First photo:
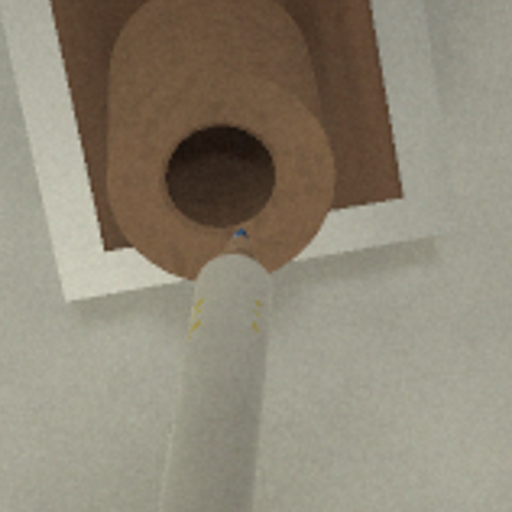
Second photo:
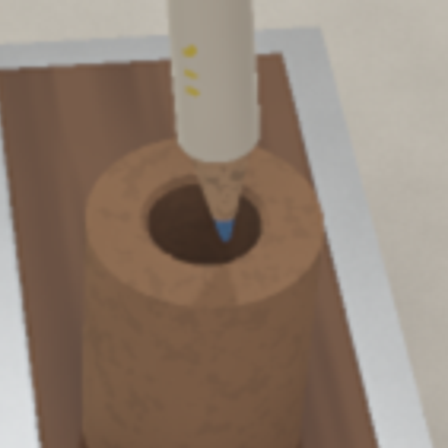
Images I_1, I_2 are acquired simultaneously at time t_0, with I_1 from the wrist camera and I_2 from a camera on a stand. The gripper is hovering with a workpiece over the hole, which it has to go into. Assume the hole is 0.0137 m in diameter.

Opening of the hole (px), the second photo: (205, 219)
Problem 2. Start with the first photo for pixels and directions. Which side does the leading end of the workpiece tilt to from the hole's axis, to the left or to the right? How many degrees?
Right, 6°
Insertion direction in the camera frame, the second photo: [-0.07, 0.69, 0.72]
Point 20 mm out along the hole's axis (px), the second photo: (213, 94)
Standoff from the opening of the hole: 2.9 mm
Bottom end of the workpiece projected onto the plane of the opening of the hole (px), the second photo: (224, 255)
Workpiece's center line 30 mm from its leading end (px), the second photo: (212, 43)
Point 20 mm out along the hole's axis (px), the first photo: (227, 245)
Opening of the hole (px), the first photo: (220, 179)
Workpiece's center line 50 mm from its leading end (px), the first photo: (216, 429)
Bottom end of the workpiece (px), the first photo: (241, 231)
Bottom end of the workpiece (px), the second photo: (225, 238)
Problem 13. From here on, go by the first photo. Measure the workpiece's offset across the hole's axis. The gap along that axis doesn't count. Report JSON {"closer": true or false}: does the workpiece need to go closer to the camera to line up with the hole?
{"closer": true}
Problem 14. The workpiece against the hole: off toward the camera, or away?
away
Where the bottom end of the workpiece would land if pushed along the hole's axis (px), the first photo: (240, 222)
